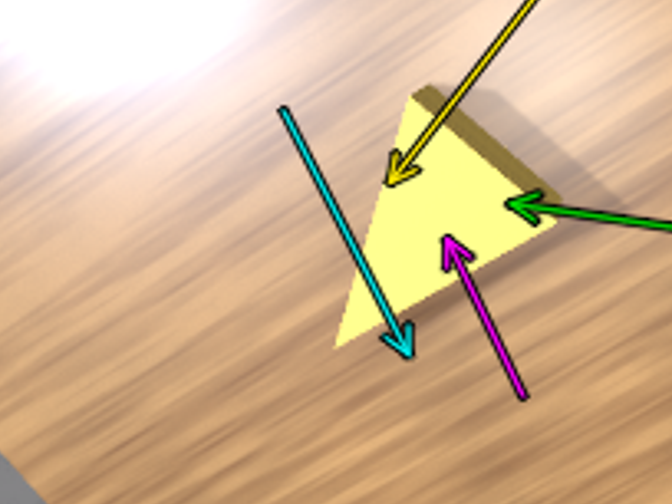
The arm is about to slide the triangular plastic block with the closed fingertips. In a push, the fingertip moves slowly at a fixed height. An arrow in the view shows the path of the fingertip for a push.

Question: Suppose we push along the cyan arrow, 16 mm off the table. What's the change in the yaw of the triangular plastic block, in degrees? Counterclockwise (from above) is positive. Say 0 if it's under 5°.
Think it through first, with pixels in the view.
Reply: The push goes from (283, 110) to (408, 354).
In the view, it goes mostly down.
The center of mass is at (442, 212).
The push's line passes left of the center of mass.
Pushing down, left of the center of mass, turns it counterclockwise.
Answer: 38
